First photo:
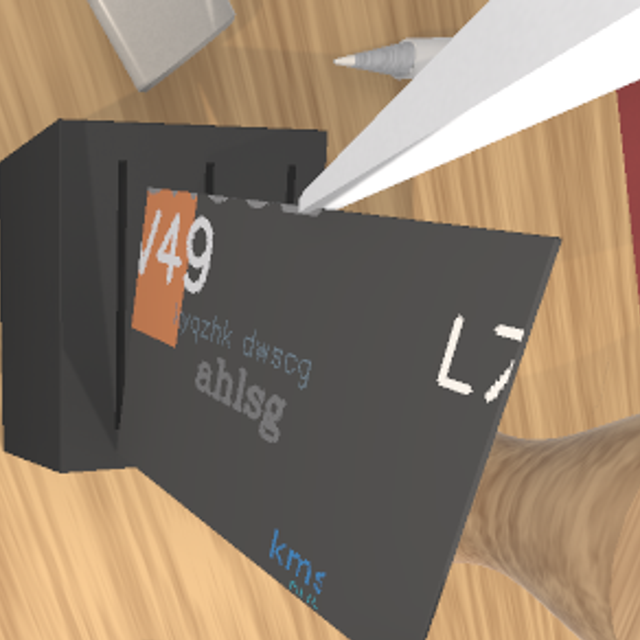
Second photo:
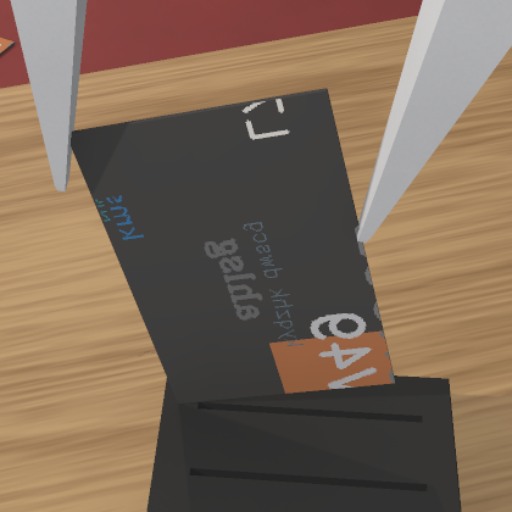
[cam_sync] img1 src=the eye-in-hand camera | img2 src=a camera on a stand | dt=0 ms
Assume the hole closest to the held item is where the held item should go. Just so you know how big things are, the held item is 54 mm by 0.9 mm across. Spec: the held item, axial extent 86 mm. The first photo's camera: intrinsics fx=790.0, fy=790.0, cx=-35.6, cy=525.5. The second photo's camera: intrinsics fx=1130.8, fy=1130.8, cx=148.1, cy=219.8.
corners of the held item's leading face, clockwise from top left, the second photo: [183, 400], [389, 381], [389, 384], [183, 403]
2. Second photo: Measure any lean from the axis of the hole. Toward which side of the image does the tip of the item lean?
Right
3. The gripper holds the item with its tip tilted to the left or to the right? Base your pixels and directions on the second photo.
The tip is tilted to the right.
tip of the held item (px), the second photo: [283, 392]
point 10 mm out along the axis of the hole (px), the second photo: [310, 385]
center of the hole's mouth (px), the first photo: [121, 299]
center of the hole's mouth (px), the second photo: [308, 412]
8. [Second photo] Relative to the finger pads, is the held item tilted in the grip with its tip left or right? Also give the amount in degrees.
right, 23°
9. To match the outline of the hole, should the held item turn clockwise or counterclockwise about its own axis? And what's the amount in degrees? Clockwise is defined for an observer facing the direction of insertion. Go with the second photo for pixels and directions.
0°
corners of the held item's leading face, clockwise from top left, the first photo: [147, 195], [151, 195], [120, 445], [116, 446]
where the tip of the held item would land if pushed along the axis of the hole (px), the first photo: [119, 329]
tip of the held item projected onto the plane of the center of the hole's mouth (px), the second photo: [283, 409]
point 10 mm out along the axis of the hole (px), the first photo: [143, 296]
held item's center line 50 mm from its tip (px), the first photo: [280, 398]
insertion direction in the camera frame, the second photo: [0.06, 0.75, 0.65]
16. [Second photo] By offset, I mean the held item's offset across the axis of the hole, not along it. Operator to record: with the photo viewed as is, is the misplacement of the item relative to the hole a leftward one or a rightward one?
Leftward
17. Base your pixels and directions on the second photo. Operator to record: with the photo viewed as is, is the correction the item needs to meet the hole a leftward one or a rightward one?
Rightward
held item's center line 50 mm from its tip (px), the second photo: [235, 243]
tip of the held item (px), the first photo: [132, 329]
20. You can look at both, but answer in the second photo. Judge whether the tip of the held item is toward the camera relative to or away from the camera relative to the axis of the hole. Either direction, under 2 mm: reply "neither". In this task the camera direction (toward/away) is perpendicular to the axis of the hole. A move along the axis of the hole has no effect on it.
neither
